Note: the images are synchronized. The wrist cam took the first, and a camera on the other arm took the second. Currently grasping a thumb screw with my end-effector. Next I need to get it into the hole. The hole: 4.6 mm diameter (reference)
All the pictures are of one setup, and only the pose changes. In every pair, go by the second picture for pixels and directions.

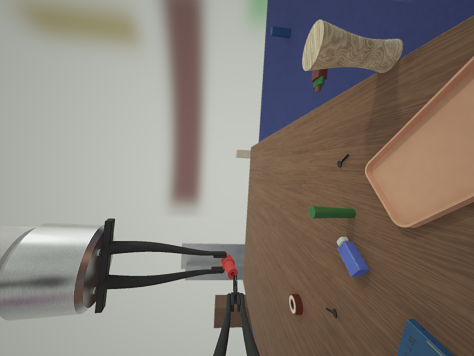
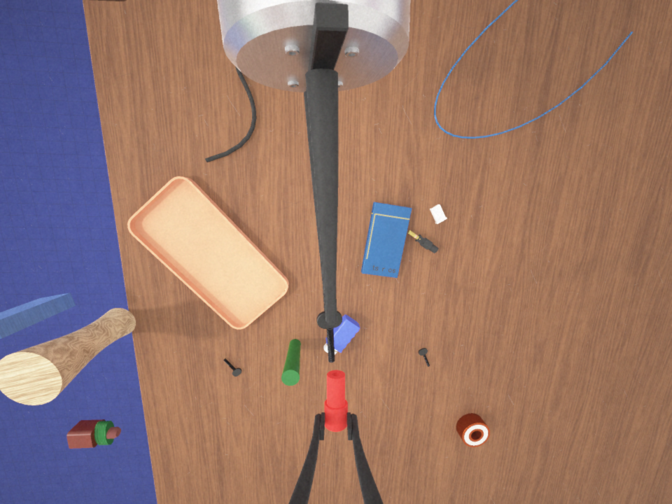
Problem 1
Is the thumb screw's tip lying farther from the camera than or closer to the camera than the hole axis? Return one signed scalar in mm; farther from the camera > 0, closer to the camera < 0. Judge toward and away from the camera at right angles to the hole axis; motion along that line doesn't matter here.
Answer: -0.3

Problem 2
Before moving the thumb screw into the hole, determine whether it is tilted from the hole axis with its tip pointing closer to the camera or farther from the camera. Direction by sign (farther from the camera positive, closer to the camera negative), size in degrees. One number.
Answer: 15.7

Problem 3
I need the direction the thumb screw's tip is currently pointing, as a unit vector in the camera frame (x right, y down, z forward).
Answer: [0.04, 0.96, 0.28]

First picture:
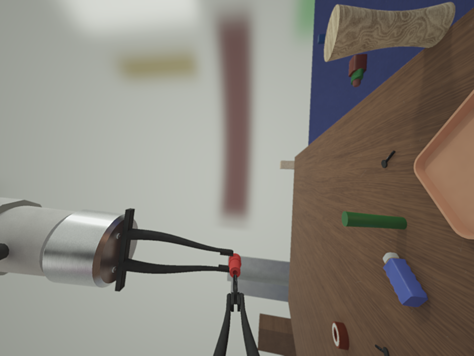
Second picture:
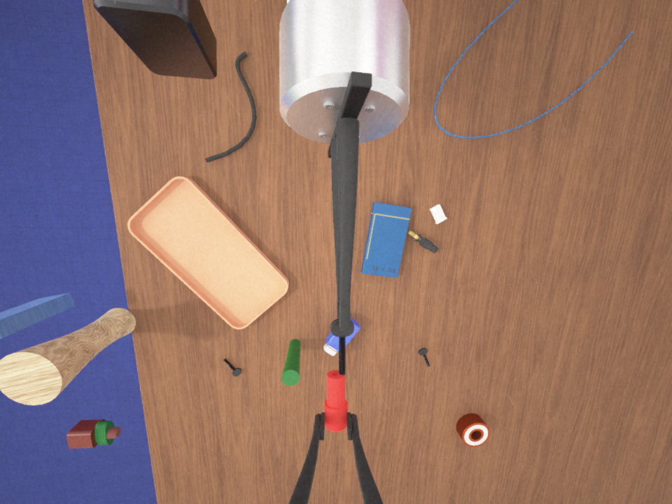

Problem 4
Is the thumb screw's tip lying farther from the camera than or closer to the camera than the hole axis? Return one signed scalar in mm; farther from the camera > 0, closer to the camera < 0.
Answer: 0.6

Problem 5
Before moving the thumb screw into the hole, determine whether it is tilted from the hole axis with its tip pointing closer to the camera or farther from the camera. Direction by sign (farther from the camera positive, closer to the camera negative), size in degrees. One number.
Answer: 0.0

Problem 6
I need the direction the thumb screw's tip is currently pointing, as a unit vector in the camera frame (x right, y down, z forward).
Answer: [0.00, 1.00, 0.01]

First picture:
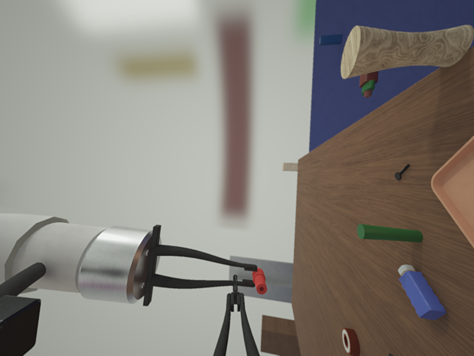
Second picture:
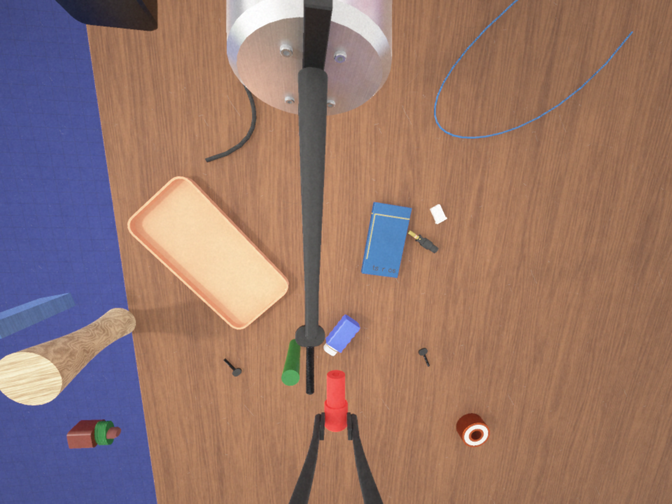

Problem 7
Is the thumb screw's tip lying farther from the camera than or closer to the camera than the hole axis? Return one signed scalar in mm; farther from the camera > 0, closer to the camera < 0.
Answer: -27.7

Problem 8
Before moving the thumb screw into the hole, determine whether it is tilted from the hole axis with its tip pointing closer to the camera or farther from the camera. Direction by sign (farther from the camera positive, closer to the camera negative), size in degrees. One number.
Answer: 0.0

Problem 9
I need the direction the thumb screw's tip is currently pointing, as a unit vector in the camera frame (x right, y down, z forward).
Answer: [0.00, 1.00, 0.01]

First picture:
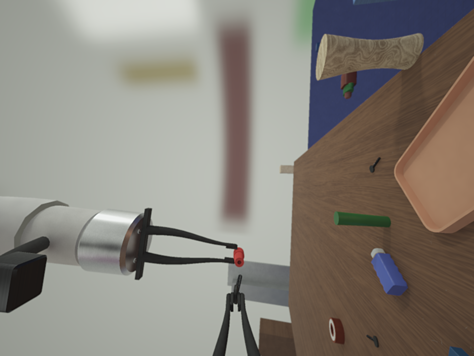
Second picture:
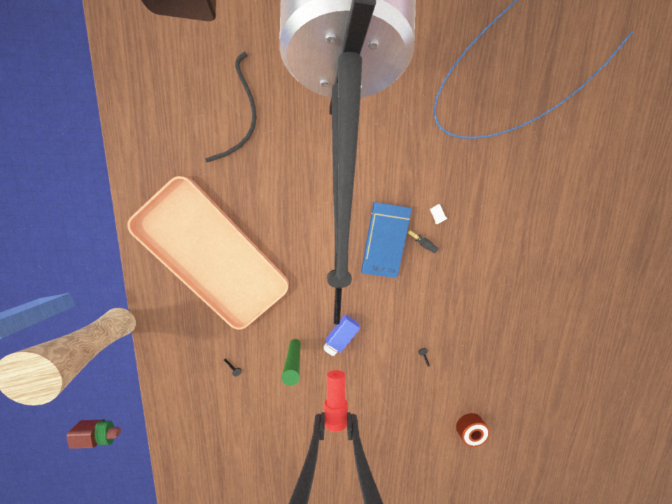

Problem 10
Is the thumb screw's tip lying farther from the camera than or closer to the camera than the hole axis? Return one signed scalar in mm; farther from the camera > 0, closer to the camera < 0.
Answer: 0.0

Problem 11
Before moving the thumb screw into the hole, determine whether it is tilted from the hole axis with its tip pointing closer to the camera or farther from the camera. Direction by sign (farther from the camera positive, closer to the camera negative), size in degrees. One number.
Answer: 9.4

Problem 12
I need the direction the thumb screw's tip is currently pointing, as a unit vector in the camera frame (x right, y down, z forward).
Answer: [-0.05, 0.98, 0.18]

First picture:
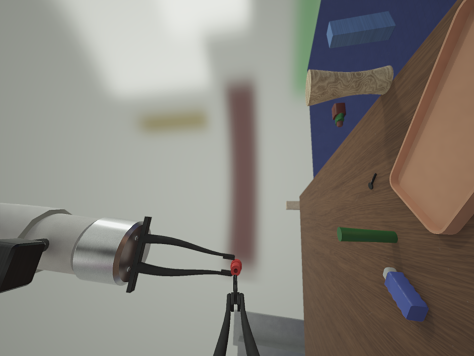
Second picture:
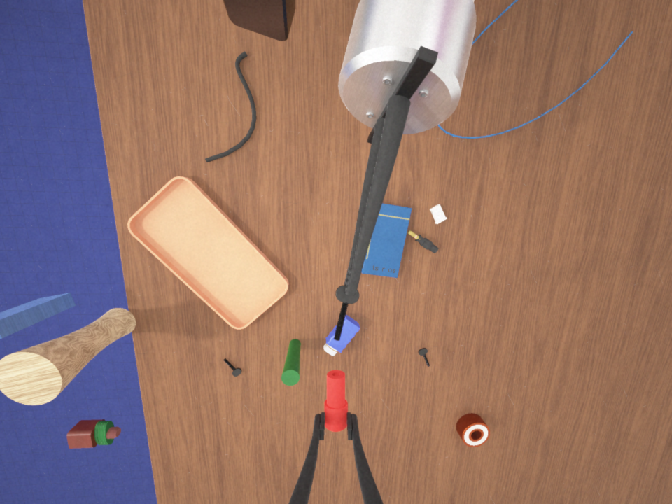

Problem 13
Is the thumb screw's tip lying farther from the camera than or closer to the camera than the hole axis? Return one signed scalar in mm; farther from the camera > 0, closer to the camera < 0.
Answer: 0.0

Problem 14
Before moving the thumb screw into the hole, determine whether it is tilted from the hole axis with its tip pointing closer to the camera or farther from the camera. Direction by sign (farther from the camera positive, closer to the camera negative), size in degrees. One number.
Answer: -4.0

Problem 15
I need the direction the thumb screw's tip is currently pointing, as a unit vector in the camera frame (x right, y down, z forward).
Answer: [-0.24, 0.97, -0.05]
